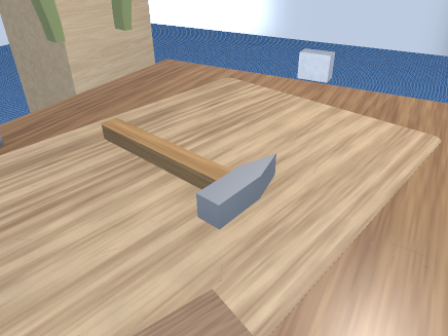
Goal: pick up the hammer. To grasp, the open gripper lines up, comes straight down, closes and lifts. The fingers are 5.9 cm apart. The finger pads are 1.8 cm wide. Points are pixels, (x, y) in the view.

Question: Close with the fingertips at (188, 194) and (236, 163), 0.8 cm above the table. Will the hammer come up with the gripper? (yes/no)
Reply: yes
